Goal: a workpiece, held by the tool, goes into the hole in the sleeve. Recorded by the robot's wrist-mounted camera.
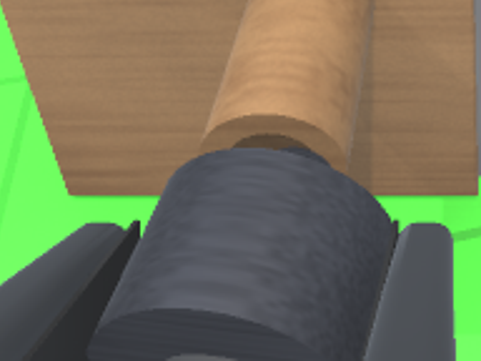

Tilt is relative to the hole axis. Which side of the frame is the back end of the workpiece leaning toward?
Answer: Left

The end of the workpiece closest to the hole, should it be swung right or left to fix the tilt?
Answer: It should be swung left.

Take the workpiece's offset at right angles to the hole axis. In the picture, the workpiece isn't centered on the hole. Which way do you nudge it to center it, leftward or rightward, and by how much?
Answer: Leftward, 4 mm

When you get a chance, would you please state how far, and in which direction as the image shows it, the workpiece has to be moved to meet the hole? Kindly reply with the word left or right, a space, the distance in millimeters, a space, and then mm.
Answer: left 4 mm
